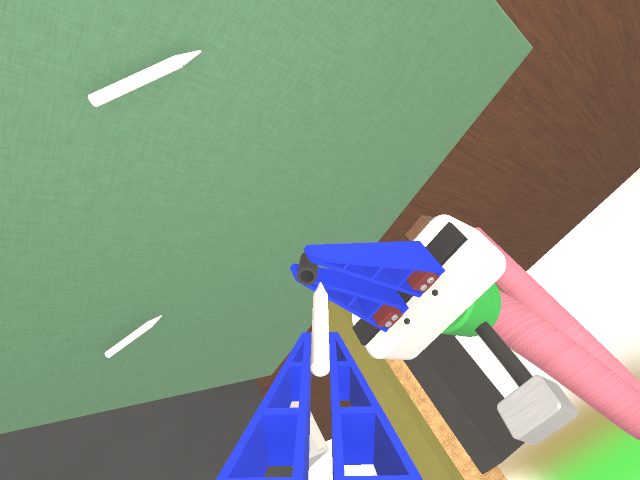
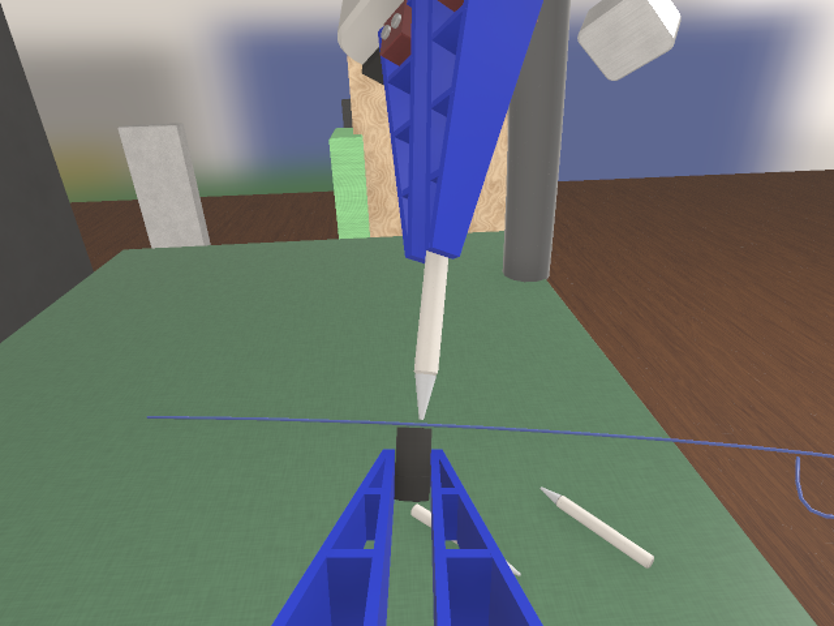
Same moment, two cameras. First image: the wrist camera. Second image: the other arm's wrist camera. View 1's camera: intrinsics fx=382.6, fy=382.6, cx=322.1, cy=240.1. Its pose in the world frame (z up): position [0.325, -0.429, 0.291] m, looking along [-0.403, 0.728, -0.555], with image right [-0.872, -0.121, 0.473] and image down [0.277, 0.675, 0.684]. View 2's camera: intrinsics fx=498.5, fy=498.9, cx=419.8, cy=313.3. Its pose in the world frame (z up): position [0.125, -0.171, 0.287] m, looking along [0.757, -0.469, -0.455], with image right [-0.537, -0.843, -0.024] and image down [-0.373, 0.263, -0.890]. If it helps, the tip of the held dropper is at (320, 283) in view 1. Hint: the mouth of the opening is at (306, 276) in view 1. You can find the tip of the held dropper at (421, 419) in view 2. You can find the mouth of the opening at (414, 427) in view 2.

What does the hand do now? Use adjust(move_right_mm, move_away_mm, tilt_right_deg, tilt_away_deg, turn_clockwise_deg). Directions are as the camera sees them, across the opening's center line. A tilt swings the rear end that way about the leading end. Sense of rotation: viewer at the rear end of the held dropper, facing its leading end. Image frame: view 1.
adjust(-8.8, -2.1, -2, 3, 0)
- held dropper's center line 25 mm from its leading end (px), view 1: (320, 303)
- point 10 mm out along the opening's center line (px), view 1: (305, 284)
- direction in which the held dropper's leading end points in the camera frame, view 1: [0.00, -0.36, 0.93]
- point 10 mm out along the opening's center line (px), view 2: (415, 399)
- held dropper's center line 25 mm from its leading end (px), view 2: (428, 346)
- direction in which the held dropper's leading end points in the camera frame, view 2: [-0.10, 0.97, -0.22]
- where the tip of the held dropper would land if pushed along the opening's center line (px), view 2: (420, 428)
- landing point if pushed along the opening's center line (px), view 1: (320, 280)
